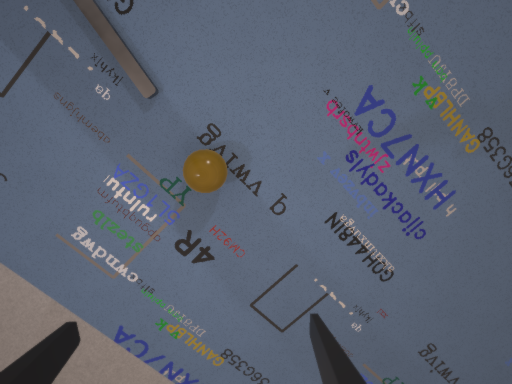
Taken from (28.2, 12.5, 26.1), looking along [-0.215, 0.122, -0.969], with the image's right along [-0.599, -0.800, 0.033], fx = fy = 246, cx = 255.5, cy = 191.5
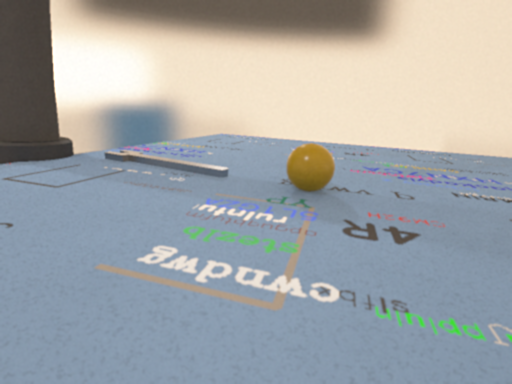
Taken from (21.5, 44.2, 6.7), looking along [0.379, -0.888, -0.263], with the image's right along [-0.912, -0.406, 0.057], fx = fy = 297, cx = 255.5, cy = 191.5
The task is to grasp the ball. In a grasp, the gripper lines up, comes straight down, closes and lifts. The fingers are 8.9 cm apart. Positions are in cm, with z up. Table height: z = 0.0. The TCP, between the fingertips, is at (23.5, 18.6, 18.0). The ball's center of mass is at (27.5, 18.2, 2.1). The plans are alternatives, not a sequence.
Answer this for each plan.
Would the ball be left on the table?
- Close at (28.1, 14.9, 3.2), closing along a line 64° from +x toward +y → Yes.
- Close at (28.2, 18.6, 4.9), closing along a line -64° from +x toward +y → Yes.
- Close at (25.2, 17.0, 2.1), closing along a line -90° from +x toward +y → Yes.
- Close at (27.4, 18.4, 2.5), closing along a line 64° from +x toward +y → No.
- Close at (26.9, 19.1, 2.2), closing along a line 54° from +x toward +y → No.
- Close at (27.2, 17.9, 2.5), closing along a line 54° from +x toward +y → No.
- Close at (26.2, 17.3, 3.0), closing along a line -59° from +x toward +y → Yes.
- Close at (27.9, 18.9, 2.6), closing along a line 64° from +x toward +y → No.
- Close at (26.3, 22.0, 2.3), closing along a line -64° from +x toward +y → Yes.
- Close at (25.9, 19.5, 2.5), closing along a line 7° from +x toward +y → Yes.
